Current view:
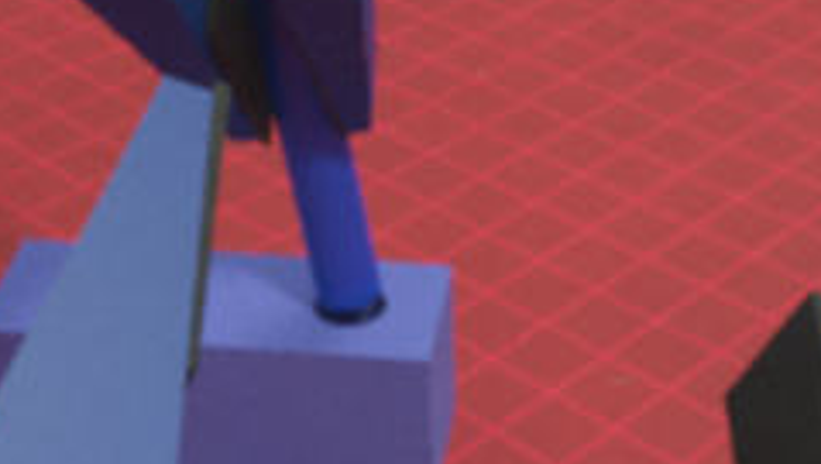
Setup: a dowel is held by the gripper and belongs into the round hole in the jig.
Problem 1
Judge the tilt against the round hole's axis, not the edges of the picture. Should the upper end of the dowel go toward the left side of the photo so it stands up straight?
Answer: No
